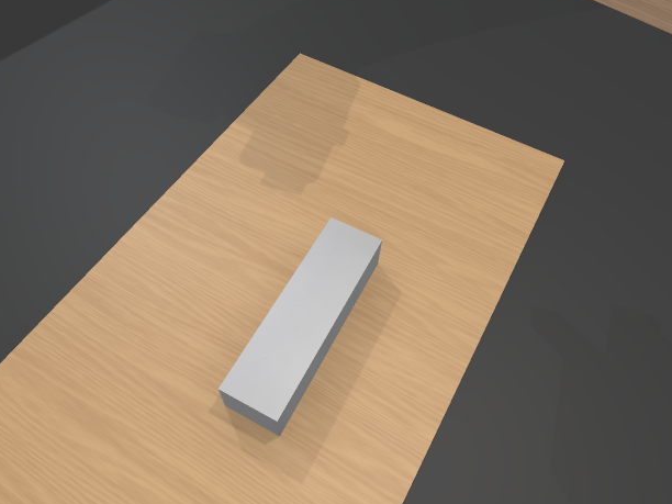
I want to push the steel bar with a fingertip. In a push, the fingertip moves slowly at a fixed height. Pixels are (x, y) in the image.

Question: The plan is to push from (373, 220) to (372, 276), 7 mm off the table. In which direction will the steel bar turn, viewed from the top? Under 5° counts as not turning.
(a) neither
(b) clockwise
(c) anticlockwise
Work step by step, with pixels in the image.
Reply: In the image, it goes mostly down.
The center of mass is at (307, 319). Projected to the push's height, it's at (307, 324).
The push's line passes right of the center of mass.
Pushing down, right of the center of mass, turns it clockwise.
Answer: b
